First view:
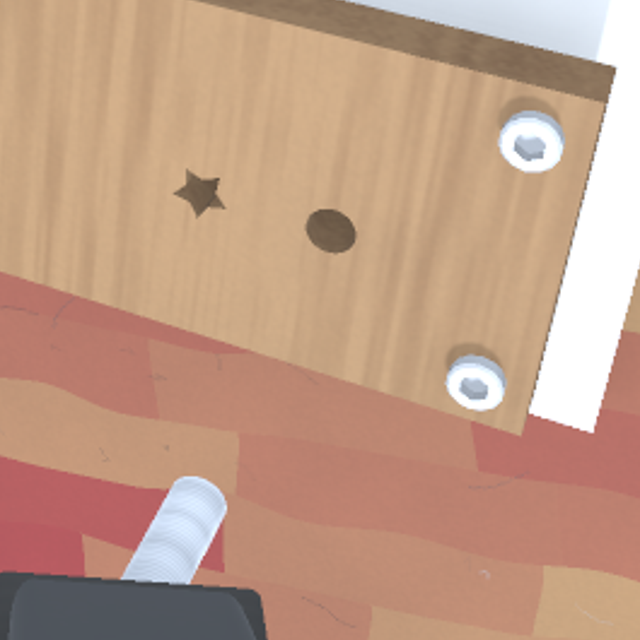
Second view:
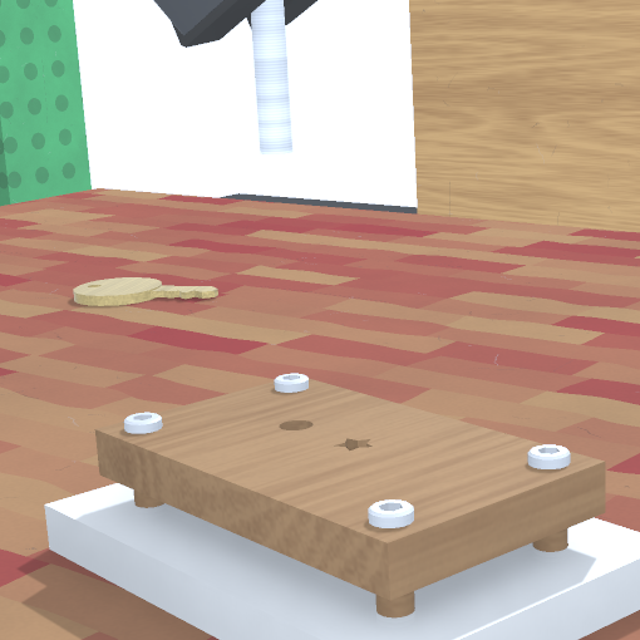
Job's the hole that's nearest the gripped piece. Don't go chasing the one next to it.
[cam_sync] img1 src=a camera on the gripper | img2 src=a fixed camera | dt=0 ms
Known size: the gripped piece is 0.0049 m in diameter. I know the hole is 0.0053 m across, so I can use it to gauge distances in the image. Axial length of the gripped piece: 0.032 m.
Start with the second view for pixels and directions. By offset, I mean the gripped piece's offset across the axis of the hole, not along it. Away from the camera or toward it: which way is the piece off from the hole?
away
